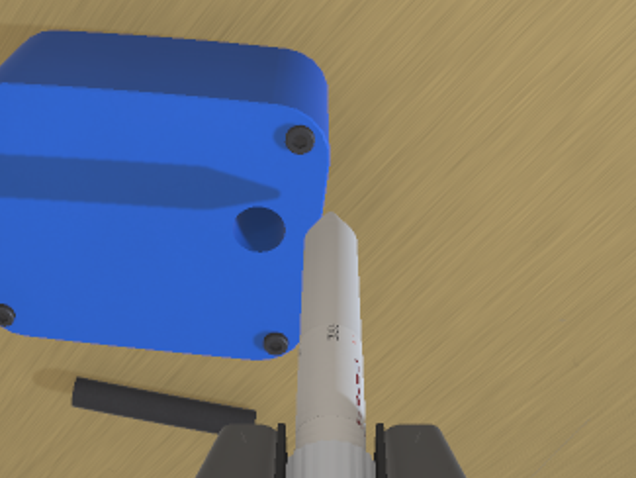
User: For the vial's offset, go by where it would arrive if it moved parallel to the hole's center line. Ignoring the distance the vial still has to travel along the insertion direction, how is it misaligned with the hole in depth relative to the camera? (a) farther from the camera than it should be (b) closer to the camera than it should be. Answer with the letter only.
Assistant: b
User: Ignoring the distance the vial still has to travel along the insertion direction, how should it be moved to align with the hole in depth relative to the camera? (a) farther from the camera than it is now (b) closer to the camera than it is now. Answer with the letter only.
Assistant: a
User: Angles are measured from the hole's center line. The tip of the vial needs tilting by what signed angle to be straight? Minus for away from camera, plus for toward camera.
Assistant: -3.1°
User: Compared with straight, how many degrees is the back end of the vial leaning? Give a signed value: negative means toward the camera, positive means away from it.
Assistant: +3.1°
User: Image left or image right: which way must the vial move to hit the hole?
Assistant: Image left
